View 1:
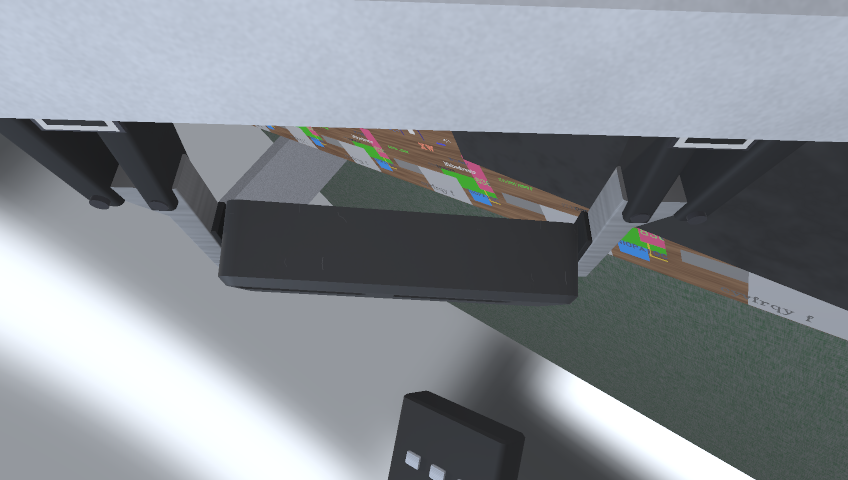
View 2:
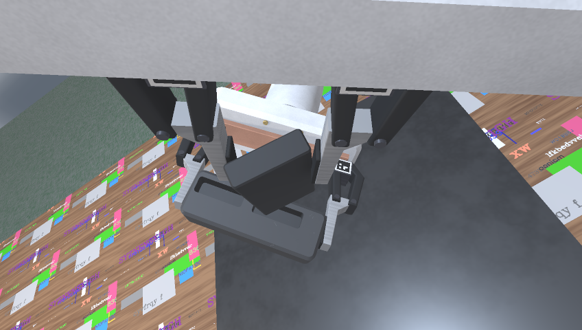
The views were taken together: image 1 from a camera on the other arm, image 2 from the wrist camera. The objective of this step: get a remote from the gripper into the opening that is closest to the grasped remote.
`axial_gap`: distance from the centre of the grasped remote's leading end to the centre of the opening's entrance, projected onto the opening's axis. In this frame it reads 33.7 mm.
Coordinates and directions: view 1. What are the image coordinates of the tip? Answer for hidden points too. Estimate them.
(461, 412)
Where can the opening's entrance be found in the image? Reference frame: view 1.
(454, 299)
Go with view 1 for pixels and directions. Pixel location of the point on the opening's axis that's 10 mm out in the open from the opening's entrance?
(452, 331)
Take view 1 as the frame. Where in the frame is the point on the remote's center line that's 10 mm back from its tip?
(455, 445)
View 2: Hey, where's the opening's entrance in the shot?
(277, 212)
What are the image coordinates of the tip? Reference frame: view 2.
(286, 195)
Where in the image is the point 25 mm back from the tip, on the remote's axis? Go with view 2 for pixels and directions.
(282, 187)
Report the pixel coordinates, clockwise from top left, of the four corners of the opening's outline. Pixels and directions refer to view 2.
(257, 196), (304, 213), (298, 229), (250, 211)
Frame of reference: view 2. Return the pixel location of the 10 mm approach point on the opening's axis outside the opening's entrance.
(278, 209)
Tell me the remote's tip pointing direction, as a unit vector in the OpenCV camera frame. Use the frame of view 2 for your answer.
[0.09, 0.28, 0.96]
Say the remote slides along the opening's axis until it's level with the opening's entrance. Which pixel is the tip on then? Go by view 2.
(283, 208)
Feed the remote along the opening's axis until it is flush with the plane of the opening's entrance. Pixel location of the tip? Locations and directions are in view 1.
(465, 299)
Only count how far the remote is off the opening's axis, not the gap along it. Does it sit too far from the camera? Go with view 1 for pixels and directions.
No.
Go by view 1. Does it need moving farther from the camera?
Yes.
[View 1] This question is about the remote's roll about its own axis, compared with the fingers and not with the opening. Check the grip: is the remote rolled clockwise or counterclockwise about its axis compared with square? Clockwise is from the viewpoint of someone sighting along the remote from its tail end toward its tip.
counterclockwise
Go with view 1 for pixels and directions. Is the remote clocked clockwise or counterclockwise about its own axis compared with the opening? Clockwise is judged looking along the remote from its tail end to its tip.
counterclockwise
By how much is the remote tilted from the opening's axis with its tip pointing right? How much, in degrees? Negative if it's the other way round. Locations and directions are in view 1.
8.8
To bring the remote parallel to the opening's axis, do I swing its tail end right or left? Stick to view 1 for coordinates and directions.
right
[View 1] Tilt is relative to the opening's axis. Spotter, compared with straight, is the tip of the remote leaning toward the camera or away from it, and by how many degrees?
Toward the camera, 7.7°
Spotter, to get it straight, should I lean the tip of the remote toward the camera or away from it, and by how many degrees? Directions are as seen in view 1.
Away from the camera, 7.7°
